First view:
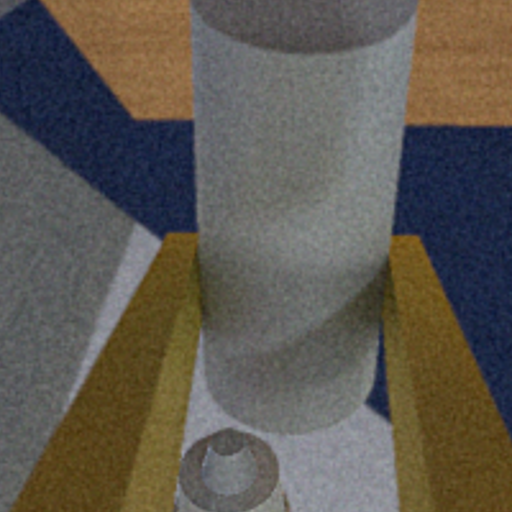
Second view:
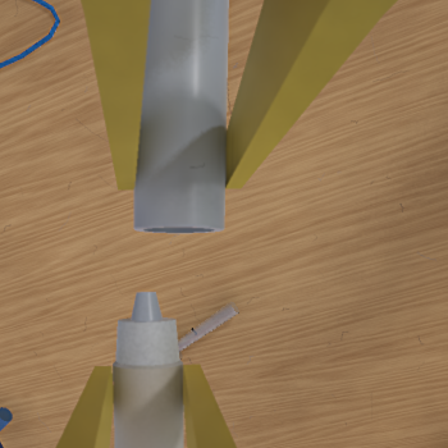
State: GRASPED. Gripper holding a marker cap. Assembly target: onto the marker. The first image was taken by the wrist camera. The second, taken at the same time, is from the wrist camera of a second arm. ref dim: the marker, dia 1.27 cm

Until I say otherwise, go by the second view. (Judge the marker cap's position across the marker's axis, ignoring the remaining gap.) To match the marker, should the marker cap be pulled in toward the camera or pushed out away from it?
Pulled in

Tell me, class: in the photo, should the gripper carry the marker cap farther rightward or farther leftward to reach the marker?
It should carry it farther leftward.

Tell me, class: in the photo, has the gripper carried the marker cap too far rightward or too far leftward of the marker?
It has carried it too far rightward.

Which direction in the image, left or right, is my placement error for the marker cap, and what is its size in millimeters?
Right, 6.6 mm
